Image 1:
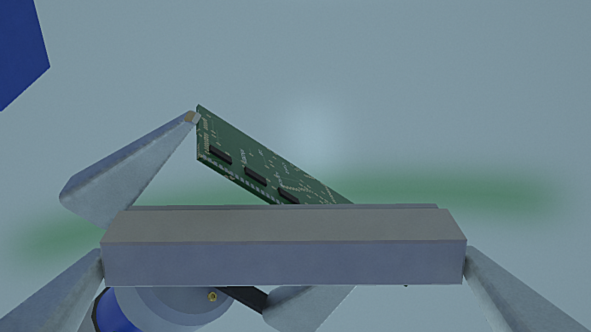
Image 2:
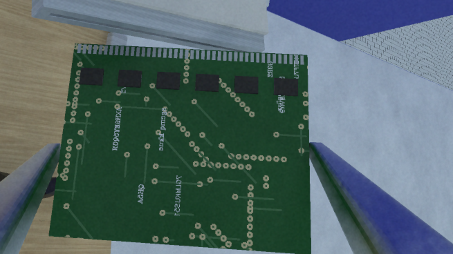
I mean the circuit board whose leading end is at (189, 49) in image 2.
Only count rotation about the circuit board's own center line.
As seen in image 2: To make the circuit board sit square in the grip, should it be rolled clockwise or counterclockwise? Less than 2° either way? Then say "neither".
neither
